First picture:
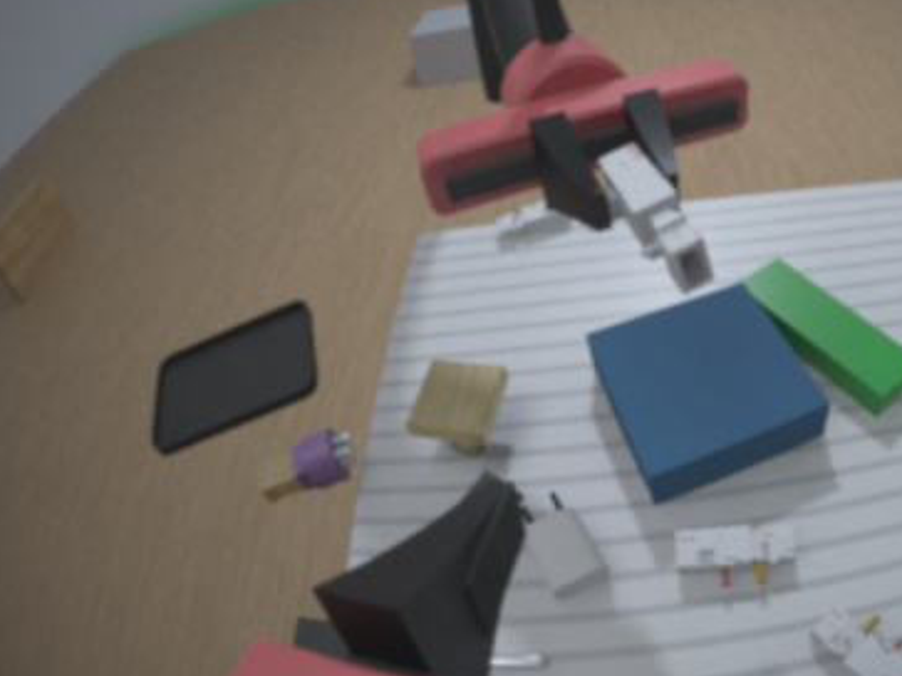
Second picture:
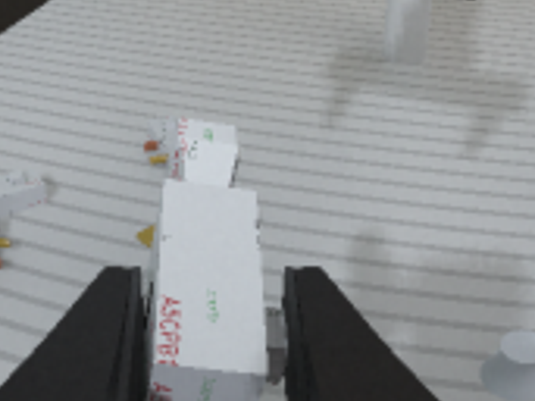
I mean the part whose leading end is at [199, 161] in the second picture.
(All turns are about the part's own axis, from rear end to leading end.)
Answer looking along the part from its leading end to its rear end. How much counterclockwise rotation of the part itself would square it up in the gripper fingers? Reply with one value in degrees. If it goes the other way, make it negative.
-10
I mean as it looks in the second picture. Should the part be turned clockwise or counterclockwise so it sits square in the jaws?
Counterclockwise
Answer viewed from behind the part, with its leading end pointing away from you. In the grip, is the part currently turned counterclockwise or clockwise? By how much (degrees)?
10° clockwise
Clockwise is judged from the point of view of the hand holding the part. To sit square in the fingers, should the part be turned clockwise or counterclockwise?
Counterclockwise
